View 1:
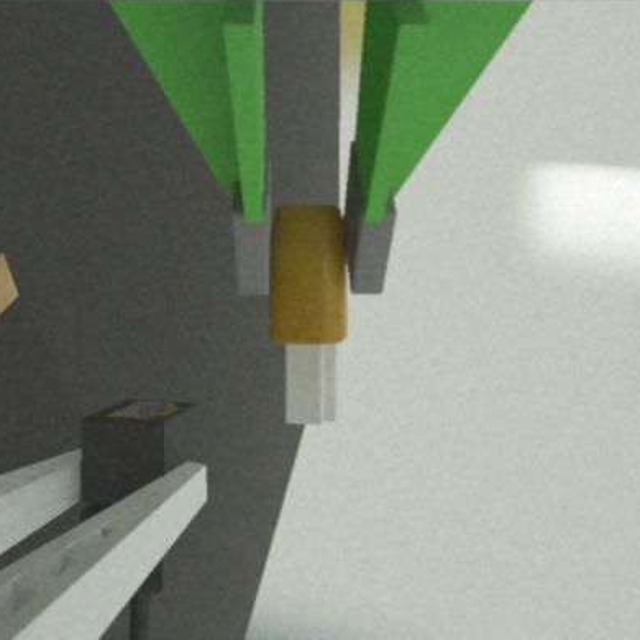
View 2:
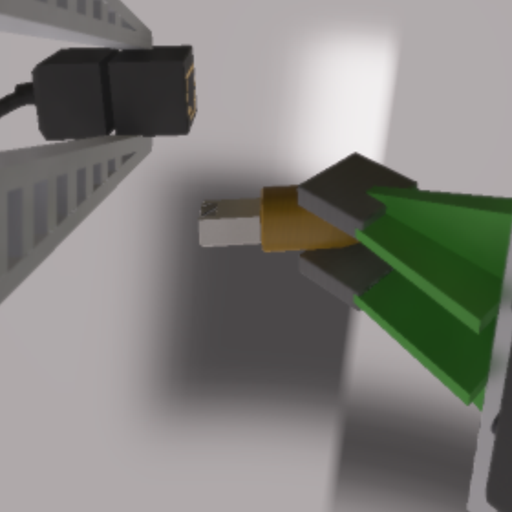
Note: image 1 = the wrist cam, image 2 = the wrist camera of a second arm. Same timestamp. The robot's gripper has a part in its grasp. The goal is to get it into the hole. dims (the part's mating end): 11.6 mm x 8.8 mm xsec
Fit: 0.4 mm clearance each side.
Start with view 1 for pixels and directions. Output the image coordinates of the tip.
(309, 417)
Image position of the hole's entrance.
(142, 409)
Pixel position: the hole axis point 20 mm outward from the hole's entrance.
(144, 312)
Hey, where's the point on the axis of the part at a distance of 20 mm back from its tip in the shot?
(309, 314)
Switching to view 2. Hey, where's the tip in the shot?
(201, 222)
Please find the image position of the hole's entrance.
(190, 88)
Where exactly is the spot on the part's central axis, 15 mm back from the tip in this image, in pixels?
(261, 218)
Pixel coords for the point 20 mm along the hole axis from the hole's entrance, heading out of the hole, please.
(276, 85)
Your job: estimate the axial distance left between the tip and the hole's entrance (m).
0.000
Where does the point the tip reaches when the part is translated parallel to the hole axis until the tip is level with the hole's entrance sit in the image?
(200, 222)
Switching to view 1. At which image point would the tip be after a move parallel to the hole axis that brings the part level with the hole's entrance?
(309, 418)
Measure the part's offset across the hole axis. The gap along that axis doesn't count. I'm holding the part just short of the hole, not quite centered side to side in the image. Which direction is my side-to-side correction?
Leftward.
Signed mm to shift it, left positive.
33 mm
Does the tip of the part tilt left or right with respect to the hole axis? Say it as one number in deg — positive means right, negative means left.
0.0
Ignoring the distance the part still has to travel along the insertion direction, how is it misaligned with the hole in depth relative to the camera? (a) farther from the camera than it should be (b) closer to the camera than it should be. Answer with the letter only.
b
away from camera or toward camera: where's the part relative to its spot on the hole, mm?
toward camera, 10 mm
